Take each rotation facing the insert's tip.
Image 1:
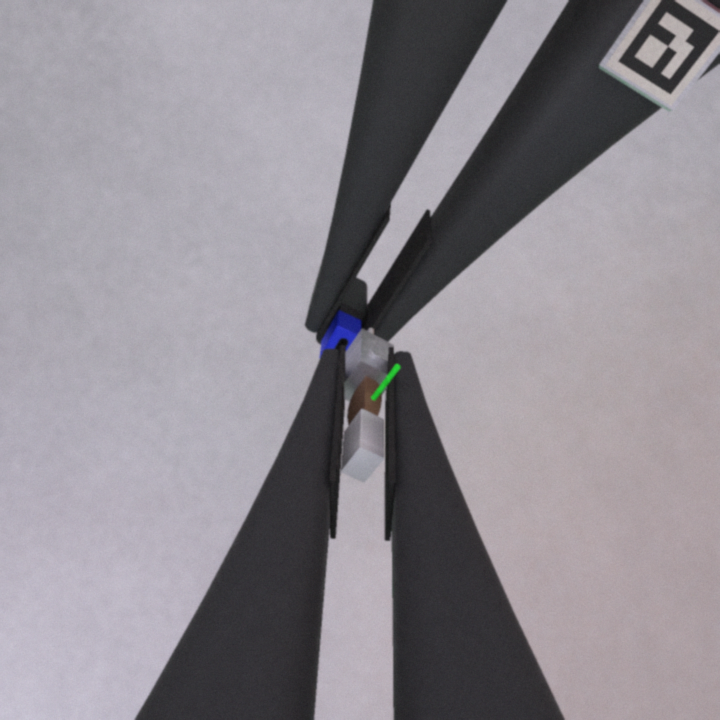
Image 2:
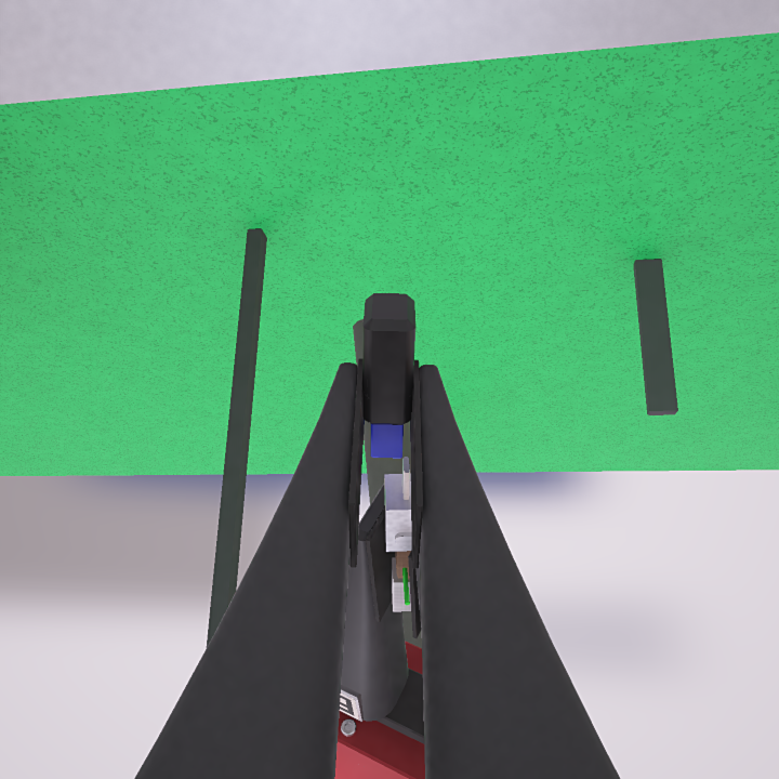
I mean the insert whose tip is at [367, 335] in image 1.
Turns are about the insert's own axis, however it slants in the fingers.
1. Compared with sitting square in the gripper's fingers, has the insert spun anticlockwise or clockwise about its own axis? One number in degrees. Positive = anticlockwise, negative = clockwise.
29
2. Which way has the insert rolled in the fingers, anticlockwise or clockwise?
Anticlockwise
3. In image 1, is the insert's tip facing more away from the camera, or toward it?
Away
